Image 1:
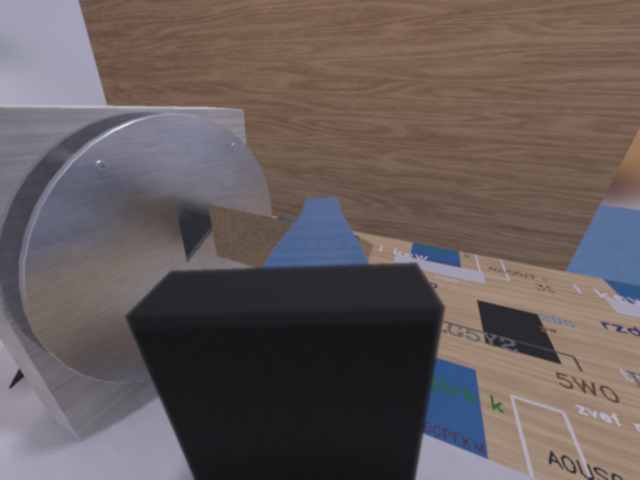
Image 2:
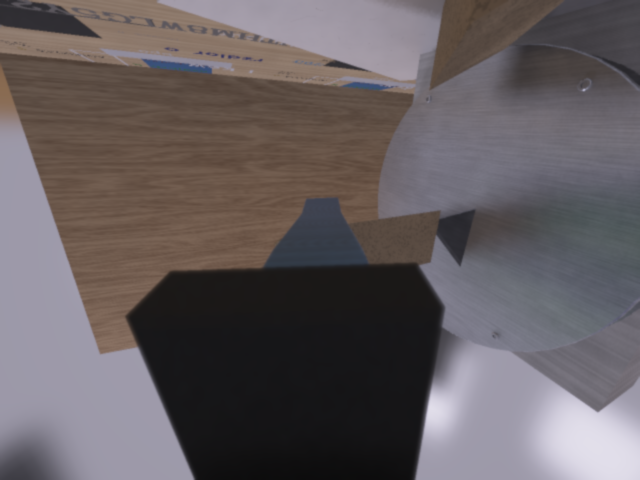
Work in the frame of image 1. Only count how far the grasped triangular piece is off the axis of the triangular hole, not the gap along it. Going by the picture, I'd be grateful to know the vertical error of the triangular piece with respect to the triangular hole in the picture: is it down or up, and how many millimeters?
Up, 7.3 mm
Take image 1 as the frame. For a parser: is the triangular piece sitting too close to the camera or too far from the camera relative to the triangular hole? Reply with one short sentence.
It is too far from the camera.
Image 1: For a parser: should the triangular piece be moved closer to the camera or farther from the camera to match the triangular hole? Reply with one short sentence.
It should be moved closer to the camera.
